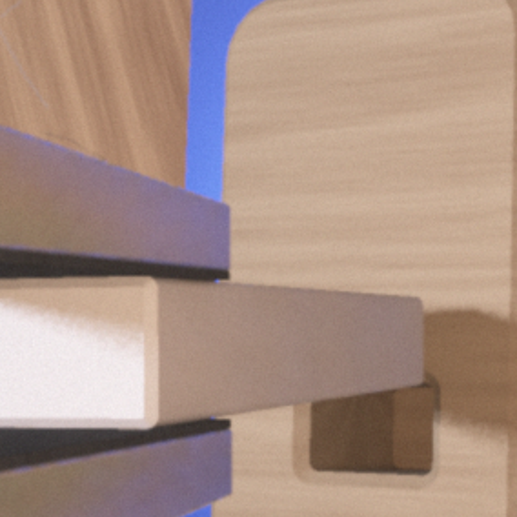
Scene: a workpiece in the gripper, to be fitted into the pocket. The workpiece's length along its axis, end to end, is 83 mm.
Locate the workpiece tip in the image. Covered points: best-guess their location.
[357, 341]
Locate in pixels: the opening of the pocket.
[364, 427]
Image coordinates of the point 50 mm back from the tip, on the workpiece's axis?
[210, 346]
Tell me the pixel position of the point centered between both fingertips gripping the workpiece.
[112, 350]
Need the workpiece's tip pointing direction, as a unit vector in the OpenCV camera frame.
[0.27, 0.02, 0.96]
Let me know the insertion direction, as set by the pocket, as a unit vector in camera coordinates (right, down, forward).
[0.46, 0.08, 0.88]
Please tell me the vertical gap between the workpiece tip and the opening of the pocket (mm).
9 mm
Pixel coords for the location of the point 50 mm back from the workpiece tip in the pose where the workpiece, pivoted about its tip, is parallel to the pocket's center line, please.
[114, 311]
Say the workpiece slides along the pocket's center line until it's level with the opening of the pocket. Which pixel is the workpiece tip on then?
[390, 345]
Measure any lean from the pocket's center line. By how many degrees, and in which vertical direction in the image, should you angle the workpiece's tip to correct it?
3° down
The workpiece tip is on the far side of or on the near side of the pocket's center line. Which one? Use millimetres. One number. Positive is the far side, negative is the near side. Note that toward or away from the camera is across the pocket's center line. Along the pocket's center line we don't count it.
-3
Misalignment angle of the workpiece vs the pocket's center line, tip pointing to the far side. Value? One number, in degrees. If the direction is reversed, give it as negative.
12
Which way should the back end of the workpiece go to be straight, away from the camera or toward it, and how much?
Away from the camera, 12 degrees.
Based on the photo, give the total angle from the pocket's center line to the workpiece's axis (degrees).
13 deg
